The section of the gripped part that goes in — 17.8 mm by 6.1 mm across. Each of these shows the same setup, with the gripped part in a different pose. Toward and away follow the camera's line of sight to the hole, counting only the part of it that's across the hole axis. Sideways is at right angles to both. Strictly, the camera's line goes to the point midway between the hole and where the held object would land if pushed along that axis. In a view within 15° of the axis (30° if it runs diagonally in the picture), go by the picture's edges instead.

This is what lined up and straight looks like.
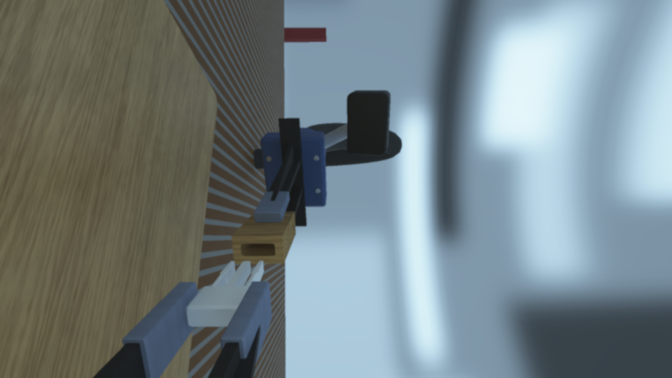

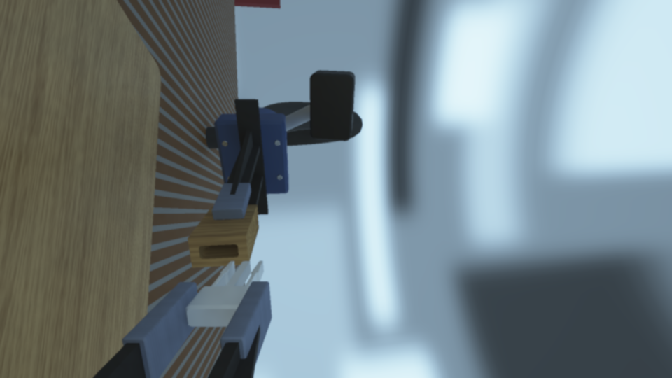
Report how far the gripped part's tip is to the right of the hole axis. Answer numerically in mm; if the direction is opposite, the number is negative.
15.6
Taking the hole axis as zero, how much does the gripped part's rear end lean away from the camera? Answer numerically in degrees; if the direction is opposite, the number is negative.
-1
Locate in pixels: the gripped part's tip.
[247, 266]
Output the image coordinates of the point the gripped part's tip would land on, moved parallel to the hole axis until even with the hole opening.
[249, 257]
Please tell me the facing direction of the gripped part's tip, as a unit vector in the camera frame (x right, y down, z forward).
[0.02, -0.23, 0.97]

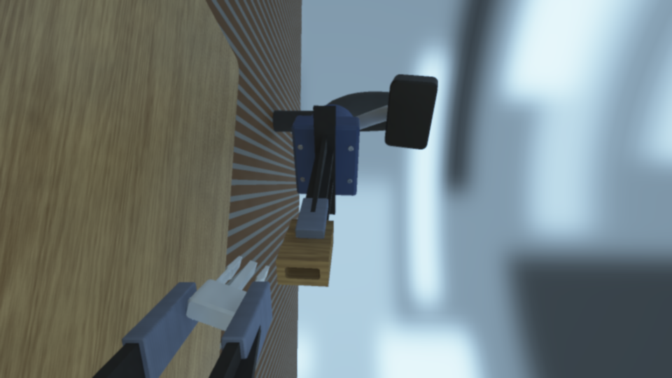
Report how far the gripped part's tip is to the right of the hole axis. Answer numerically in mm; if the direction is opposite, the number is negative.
-25.4
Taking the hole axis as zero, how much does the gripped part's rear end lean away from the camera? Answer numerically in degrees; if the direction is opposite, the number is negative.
-8
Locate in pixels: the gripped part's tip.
[252, 266]
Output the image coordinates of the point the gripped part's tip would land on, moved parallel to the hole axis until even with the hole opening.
[259, 252]
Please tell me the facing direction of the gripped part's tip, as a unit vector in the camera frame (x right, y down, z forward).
[0.10, -0.23, 0.97]

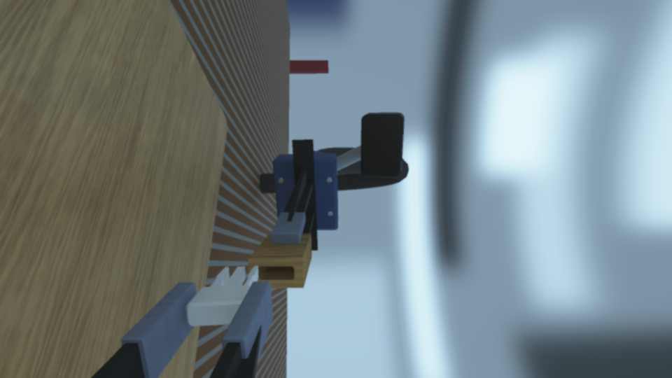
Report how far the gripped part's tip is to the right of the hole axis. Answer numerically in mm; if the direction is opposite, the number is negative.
-15.3
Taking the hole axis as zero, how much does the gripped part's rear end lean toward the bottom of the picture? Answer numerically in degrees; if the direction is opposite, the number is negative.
-1
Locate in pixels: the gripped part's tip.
[241, 272]
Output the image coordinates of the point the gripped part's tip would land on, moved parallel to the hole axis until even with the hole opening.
[246, 266]
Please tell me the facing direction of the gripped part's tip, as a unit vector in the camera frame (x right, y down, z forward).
[-0.07, -0.13, 0.99]

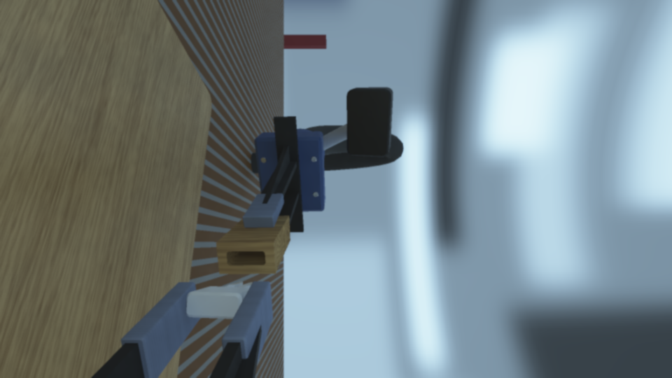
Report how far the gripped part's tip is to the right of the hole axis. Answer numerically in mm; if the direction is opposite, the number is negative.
11.4
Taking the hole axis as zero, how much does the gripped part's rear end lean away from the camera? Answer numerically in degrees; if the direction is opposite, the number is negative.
-15
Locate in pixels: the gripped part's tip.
[254, 288]
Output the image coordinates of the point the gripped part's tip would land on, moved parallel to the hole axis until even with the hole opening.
[256, 285]
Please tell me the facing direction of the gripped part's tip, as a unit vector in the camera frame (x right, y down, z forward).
[0.12, 0.15, 0.98]

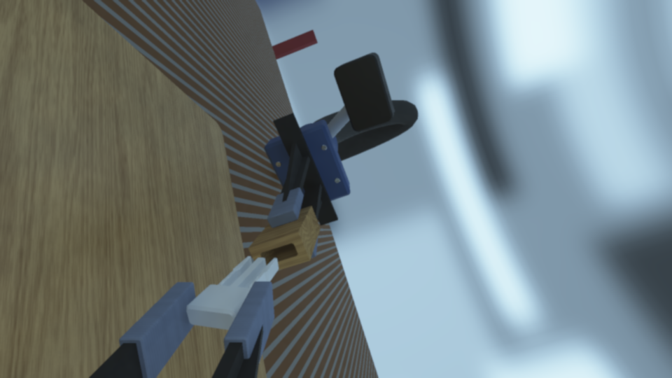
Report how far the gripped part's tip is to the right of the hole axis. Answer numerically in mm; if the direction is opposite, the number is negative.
-4.7
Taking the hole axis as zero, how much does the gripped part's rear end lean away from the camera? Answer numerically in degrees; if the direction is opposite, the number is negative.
9
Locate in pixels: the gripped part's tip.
[263, 262]
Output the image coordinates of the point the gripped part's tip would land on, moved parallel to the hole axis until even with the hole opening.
[268, 253]
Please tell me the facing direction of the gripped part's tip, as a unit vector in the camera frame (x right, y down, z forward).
[0.26, -0.31, 0.91]

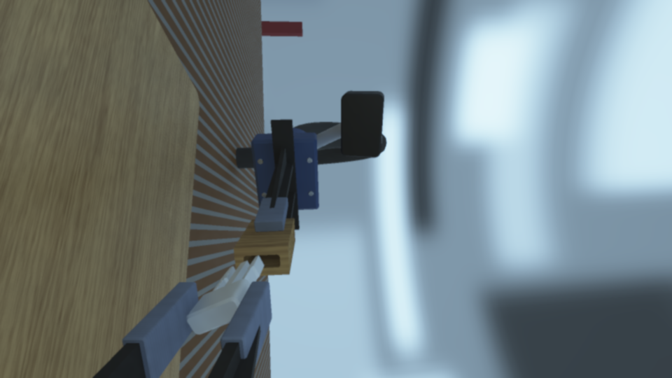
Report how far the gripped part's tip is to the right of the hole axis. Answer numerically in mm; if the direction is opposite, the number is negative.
-6.0
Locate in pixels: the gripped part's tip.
[247, 266]
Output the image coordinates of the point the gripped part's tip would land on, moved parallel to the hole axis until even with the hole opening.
[251, 256]
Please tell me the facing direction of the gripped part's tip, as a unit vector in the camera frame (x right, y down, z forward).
[0.02, -0.23, 0.97]

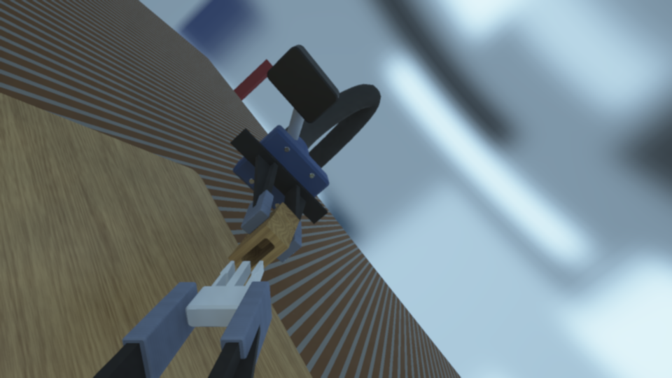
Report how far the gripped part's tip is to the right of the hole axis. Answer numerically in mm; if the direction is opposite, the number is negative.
-2.7
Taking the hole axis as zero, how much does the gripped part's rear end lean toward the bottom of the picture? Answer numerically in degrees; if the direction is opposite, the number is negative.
0
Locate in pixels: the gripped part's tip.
[247, 266]
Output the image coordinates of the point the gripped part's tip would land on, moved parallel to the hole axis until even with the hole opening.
[252, 257]
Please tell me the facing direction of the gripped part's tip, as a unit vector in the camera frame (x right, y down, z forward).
[0.02, -0.23, 0.97]
